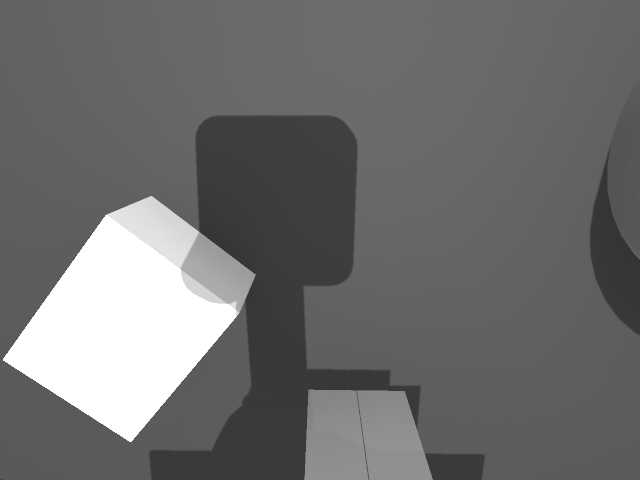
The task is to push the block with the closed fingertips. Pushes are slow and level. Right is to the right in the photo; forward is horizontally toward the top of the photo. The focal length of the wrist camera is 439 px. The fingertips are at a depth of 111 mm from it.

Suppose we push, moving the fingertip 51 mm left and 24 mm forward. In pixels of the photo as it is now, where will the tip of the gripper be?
(146, 323)

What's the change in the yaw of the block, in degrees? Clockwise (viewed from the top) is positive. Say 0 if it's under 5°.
0
